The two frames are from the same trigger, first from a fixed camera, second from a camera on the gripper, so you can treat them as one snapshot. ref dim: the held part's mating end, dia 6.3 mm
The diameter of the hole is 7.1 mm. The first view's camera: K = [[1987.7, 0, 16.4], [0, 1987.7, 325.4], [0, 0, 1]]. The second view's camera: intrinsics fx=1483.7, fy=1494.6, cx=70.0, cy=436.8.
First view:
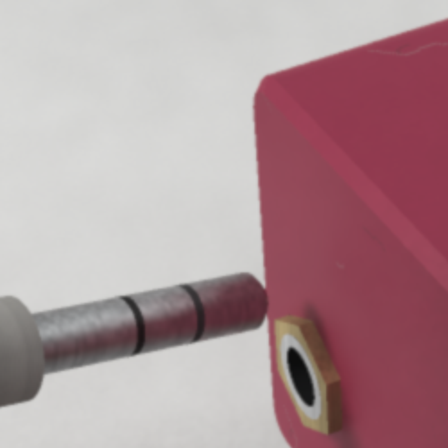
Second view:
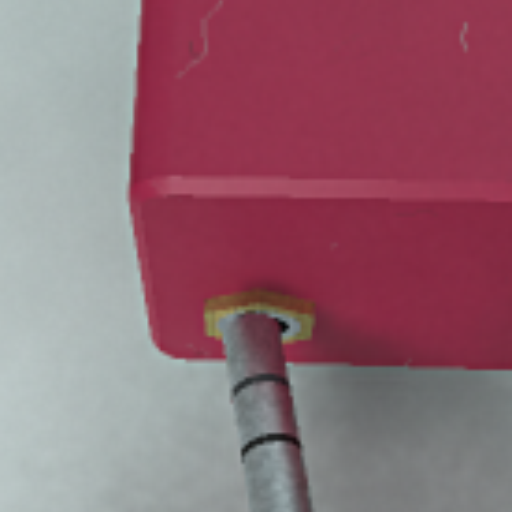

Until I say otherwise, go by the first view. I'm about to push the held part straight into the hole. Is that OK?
Not yet. Swing the held part's rear end 5.4 degrees down in the image and 18.4 degrees away from the camera, pivoting on its tip. Move the held part 9.6 mm down in the image and 7.3 mm away from the camera. Then slide it straight in.
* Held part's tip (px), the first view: [255, 299]
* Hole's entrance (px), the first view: [301, 376]
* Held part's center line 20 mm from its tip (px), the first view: [99, 331]
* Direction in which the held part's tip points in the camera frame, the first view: [0.86, -0.17, 0.48]
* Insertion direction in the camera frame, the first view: [0.93, -0.31, 0.19]
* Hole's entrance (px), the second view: [258, 326]
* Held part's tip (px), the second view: [249, 324]
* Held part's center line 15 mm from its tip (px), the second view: [269, 438]
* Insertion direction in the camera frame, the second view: [0.07, -0.96, 0.27]
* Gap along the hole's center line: 4.3 mm
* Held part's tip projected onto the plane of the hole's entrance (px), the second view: [251, 287]
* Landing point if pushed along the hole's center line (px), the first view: [292, 287]
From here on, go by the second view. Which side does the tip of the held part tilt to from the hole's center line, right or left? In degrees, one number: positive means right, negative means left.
-9.8
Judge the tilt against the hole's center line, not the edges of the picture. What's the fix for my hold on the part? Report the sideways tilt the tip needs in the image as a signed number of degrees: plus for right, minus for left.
9.8°
